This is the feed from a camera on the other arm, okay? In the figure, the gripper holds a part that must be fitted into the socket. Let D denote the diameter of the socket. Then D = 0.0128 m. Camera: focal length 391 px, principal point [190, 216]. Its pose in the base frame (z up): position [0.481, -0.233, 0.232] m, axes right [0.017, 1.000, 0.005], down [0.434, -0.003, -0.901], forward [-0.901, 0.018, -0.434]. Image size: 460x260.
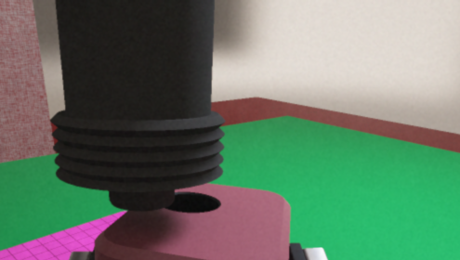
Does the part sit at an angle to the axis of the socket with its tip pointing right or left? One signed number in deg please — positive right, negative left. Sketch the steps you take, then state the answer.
Tip at [142, 201]
30 mm back along its center line: [137, 21]
If it were straight, that would be at [144, 21]
The difference has a component of 7.1 px left
At about 6.34 px/mm, that's 7.1 / 6.34 = 1.1 mm
Its back end leans asin(1.1 / 30) = 2° that way, so its tip points right
Final answer: +2

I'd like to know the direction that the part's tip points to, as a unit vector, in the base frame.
[0.09, -0.01, -1.00]

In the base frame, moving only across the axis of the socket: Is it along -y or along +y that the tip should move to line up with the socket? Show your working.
Move right ≈ 9.1 mm, along [-0.02, 1.00, -0.05]
Move farther from the camera ≈ 8.1 mm, along [-1.00, -0.03, -0.08]
y: 9.1 × 1.0 + 8.1 × -0.03 = 8.9 mm
Final answer: +y

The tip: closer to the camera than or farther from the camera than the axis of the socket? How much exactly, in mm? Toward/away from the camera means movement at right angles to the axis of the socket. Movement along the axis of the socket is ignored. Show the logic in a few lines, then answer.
Tip at [142, 201], socket at [188, 201]
Gap along the axis ≈ 2.5 mm
Pushed straight in, it lands at [142, 213]
Its miss has a component of 13.8 px closer to the camera
Scale that way ≈ 1.7 px/mm
Offset = 13.8 / 1.7 = 8.1 mm
Final answer: 8.1 mm closer

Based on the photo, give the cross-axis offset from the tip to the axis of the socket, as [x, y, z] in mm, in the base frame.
[-8.3, 8.9, -1.1]
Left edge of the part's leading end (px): [111, 200]
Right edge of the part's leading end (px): [173, 201]
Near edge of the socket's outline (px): [190, 212]
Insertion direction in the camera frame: [-0.05, 0.93, 0.36]
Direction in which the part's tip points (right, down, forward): [-0.02, 0.94, 0.35]
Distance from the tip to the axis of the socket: 12.2 mm
